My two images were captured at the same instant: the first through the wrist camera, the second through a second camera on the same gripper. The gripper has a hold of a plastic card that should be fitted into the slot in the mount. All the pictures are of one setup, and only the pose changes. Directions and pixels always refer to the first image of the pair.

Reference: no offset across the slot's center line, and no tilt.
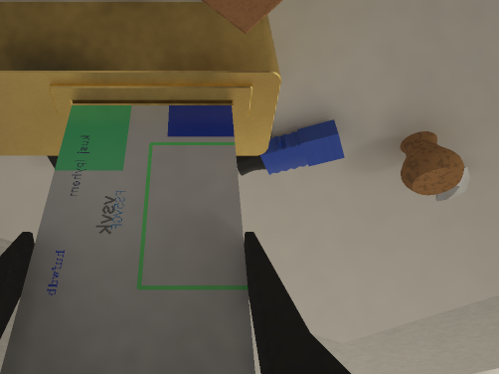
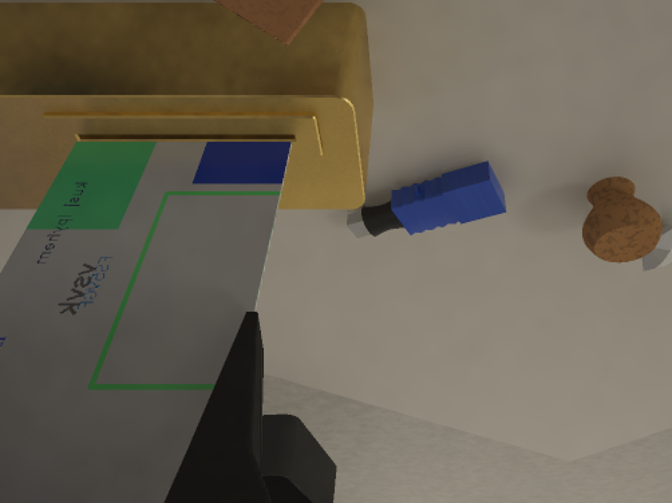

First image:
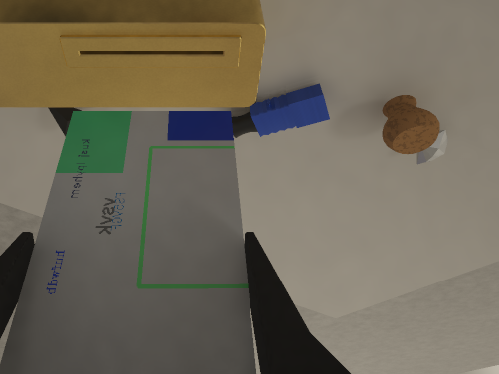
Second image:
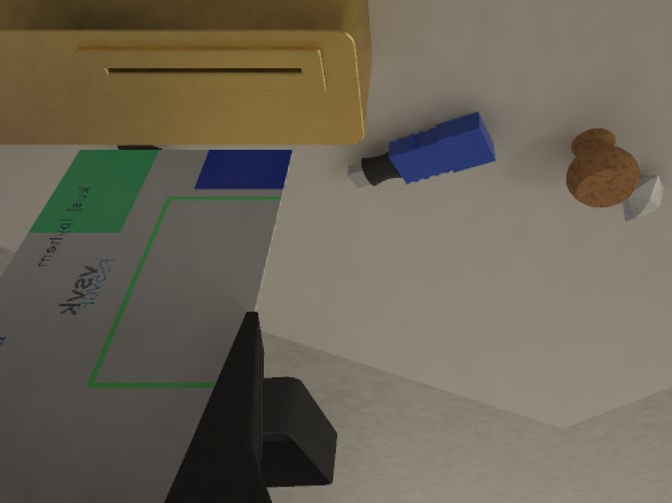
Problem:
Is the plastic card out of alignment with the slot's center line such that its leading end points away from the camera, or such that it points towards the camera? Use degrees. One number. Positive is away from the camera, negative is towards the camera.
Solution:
2.9
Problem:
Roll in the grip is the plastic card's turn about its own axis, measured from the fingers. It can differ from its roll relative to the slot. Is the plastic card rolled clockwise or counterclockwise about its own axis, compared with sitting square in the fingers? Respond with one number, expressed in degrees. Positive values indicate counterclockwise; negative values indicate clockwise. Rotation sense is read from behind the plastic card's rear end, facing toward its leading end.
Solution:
0.0
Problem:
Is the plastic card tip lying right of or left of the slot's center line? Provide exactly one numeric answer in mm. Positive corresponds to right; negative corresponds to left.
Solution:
2.3
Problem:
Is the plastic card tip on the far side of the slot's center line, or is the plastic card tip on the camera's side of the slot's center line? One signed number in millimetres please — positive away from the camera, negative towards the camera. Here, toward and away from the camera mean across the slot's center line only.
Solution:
3.2
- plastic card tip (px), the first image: (151, 111)
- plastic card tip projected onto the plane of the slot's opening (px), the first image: (156, 60)

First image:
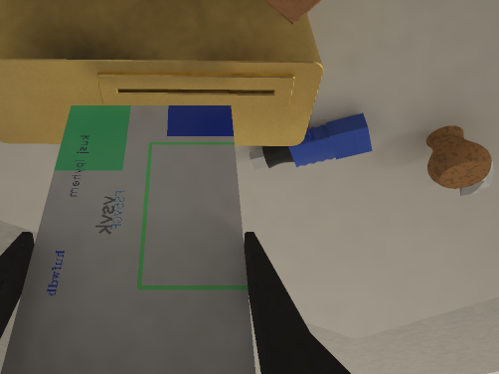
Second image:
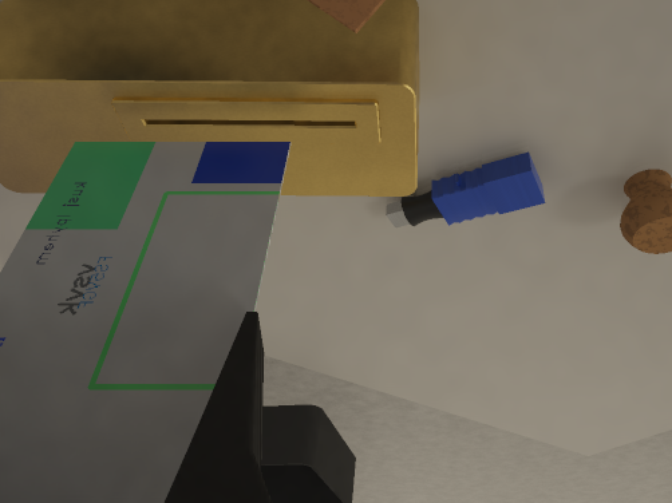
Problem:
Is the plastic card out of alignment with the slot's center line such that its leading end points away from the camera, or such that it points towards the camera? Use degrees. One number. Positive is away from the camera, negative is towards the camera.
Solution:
0.1
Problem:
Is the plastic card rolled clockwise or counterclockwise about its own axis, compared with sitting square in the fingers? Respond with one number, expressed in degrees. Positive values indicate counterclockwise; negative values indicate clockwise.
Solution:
0.0
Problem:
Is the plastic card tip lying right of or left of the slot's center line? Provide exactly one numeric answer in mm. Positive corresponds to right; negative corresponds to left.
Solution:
-15.0
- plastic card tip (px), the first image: (151, 105)
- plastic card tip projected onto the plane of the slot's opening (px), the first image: (152, 91)

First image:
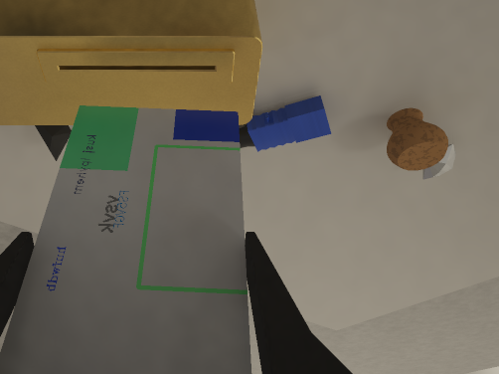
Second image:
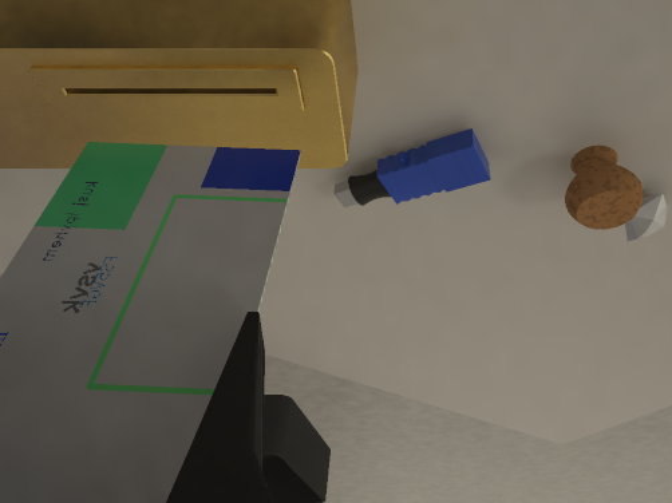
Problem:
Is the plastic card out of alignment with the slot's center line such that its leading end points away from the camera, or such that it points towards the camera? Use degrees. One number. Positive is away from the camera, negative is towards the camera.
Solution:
1.2
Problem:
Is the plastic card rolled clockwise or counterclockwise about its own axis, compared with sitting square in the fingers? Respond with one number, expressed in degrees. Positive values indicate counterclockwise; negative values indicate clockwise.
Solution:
-1.1
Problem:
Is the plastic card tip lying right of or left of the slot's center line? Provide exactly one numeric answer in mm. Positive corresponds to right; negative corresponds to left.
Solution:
8.8
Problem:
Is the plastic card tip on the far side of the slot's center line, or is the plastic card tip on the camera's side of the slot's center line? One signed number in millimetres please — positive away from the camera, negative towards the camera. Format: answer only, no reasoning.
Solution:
5.6
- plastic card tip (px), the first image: (158, 109)
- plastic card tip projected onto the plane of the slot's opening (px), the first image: (160, 83)

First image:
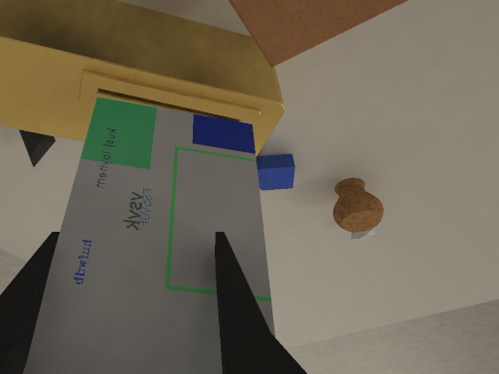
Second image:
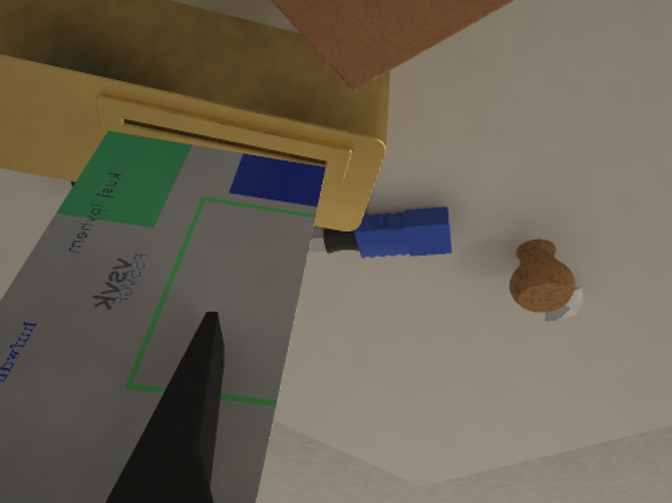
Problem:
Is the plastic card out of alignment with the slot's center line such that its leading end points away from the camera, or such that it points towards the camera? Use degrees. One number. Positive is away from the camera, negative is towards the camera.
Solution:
0.6
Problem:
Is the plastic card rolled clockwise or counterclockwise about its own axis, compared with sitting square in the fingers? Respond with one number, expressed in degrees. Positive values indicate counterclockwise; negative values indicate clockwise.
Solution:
-12.0
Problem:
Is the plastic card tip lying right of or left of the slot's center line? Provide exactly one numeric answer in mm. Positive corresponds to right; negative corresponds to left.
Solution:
2.0
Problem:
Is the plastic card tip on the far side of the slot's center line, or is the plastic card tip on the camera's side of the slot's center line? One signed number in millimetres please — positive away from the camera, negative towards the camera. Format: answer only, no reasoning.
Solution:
-8.2
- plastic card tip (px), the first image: (176, 111)
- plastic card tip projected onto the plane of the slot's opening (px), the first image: (176, 90)

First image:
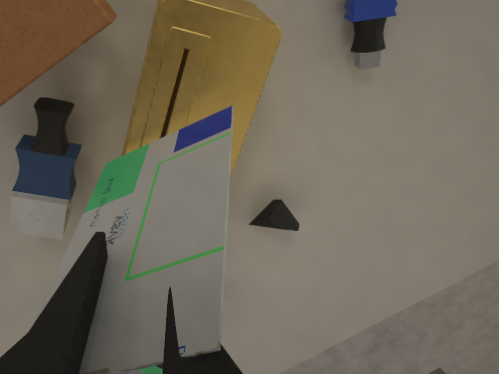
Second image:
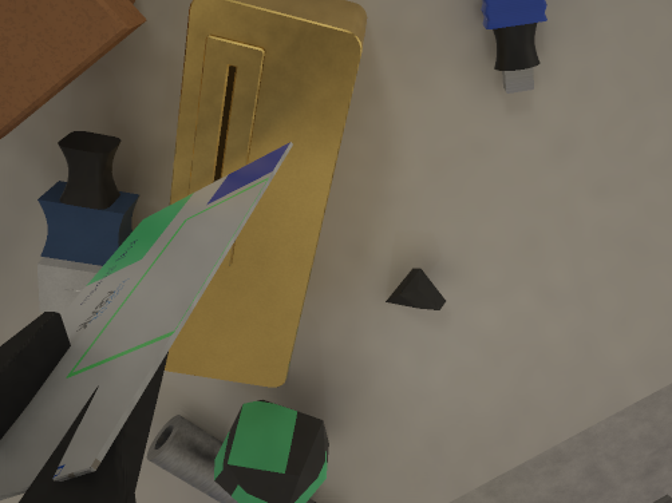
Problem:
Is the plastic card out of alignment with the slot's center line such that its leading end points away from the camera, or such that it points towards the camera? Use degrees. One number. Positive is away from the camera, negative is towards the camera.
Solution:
-6.9
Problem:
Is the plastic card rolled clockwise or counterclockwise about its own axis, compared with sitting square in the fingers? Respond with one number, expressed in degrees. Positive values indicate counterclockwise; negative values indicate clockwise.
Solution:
30.8
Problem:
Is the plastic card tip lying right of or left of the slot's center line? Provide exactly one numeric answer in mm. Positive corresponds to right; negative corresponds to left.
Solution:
-0.5
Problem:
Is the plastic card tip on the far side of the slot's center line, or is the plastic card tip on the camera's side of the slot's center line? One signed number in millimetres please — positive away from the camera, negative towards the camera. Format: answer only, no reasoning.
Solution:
3.6
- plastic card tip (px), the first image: (166, 136)
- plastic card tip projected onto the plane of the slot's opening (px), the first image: (166, 130)
